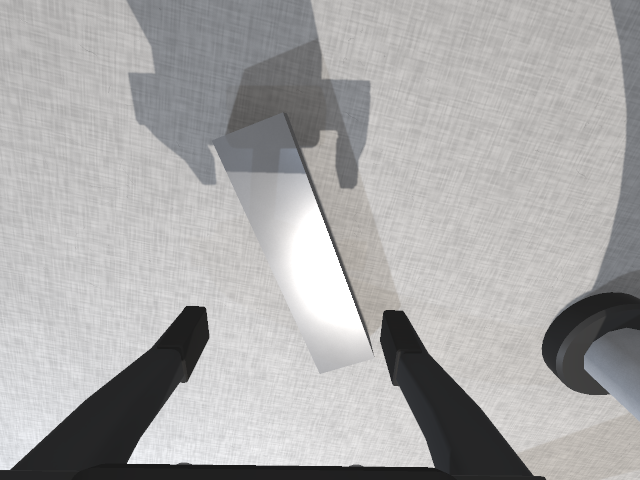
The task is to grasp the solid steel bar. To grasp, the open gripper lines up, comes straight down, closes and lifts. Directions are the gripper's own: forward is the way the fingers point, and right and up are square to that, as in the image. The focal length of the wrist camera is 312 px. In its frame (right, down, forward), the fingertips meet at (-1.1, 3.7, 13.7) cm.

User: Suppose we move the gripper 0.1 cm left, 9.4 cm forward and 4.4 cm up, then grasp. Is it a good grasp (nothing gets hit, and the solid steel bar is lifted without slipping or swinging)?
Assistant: No

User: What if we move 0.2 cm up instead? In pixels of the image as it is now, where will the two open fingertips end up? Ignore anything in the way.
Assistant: (208, 319) and (381, 323)

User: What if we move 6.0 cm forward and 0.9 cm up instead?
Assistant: (239, 251) and (364, 253)

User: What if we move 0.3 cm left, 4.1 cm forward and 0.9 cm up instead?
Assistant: (225, 264) and (362, 267)

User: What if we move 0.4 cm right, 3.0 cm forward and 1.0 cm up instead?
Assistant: (233, 271) and (380, 274)

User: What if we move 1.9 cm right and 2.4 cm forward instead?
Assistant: (261, 294) and (409, 297)

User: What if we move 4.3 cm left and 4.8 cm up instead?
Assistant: (83, 214) and (283, 219)

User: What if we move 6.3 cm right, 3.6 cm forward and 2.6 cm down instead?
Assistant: (343, 324) and (473, 327)

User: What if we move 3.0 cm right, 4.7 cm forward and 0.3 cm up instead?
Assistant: (286, 269) and (416, 272)
